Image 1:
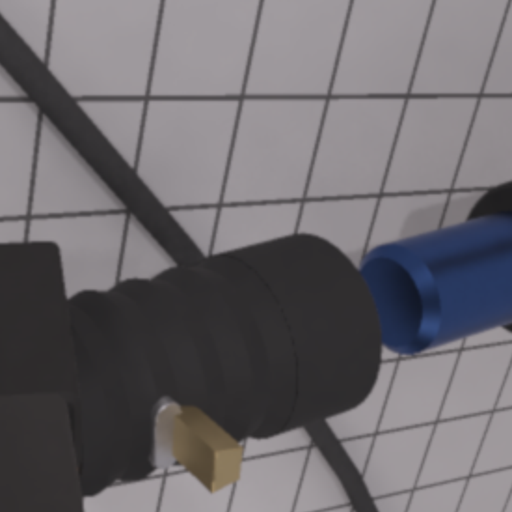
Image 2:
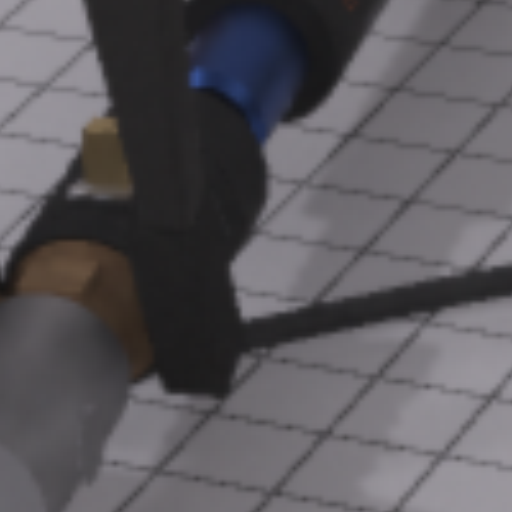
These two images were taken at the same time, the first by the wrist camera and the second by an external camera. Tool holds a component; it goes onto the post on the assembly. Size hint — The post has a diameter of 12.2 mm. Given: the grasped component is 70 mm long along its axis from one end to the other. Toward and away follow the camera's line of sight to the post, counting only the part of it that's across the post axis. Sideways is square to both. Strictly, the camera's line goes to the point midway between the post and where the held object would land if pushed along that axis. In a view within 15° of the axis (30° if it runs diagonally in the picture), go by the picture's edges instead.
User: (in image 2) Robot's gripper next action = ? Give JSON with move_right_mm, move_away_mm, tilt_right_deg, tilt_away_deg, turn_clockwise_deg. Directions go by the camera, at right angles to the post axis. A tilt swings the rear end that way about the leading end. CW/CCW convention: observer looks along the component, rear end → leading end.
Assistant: {"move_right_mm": -0.1, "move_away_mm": -0.1, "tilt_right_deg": 0, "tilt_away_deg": 0, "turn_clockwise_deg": 0}
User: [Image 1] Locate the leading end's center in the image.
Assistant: (317, 323)
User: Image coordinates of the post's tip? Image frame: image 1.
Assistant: (387, 302)
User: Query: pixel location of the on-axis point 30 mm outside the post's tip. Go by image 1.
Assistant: (143, 375)
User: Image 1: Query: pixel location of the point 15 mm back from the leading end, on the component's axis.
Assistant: (194, 360)
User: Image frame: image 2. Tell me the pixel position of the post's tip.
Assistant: (205, 128)
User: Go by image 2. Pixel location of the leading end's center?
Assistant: (180, 169)
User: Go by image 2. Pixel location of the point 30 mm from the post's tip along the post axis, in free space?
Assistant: (119, 260)
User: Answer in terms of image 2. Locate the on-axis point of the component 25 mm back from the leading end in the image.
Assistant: (107, 281)
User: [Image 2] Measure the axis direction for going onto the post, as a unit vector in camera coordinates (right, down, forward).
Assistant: [0.25, -0.47, 0.85]
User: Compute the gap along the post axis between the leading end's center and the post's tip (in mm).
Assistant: 9
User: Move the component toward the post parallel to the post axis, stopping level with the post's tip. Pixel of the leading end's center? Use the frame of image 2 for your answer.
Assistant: (205, 129)
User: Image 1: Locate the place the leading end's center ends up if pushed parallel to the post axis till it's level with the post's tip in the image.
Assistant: (386, 302)
